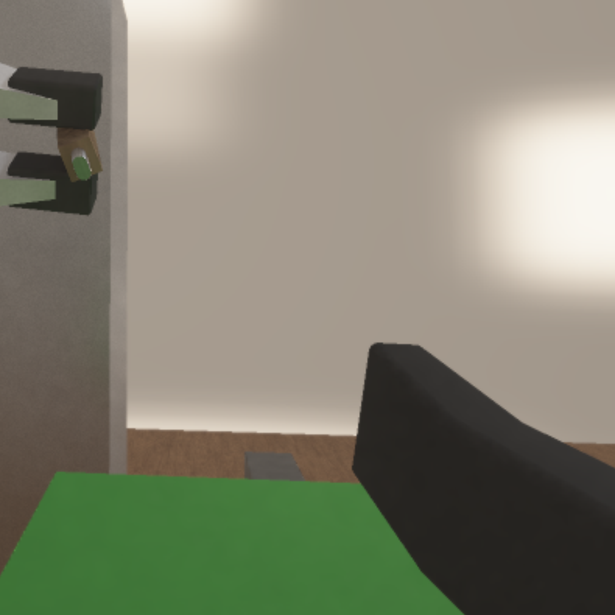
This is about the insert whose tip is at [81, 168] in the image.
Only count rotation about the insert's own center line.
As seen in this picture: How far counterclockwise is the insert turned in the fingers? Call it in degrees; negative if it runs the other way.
23
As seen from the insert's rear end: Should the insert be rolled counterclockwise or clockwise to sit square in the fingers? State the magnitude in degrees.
Counterclockwise, 23 degrees
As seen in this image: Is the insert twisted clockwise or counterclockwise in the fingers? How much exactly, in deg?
Counterclockwise, 23 degrees
